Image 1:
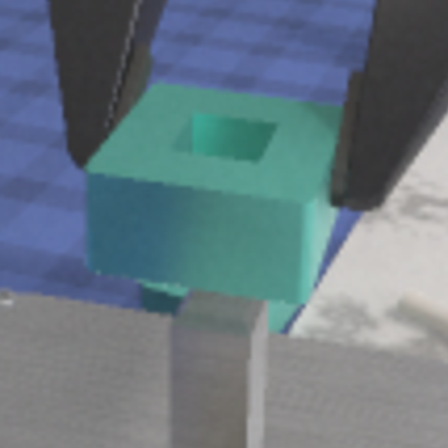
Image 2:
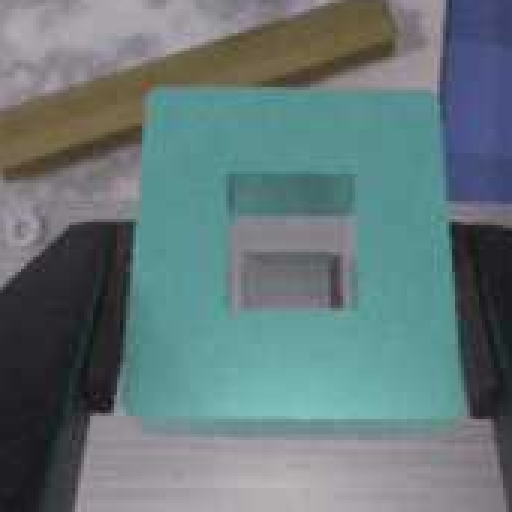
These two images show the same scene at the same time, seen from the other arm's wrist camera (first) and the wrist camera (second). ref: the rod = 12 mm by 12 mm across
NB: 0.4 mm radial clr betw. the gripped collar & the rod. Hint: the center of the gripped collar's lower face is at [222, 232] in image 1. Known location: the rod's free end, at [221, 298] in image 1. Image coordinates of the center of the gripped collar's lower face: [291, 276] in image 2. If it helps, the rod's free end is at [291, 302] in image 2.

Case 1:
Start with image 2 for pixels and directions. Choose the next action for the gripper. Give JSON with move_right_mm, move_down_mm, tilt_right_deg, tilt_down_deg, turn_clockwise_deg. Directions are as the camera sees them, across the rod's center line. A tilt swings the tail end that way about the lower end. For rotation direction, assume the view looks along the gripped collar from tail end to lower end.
{"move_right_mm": 0.0, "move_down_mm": 0.3, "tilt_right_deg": 0, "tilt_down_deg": 0, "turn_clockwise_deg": 0}

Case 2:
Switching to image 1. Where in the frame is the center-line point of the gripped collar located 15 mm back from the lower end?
[225, 137]

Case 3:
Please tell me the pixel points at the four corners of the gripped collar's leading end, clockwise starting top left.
[153, 170], [342, 196], [307, 308], [83, 272]

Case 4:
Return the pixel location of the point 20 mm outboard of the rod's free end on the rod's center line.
[224, 177]

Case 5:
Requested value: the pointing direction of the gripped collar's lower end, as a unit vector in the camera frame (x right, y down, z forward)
[-0.04, 0.94, 0.35]

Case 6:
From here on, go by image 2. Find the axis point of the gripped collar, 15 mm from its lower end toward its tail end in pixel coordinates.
[291, 239]

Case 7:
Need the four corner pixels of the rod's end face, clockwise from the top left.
[254, 261], [329, 262], [330, 345], [252, 344]

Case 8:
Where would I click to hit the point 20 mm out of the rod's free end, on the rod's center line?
[292, 259]

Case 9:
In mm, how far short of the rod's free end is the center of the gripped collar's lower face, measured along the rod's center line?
11.3 mm

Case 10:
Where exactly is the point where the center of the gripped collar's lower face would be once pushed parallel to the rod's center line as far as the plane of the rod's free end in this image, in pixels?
[291, 299]

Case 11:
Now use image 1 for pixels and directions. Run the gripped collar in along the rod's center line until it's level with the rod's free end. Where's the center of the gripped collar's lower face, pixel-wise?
[220, 299]
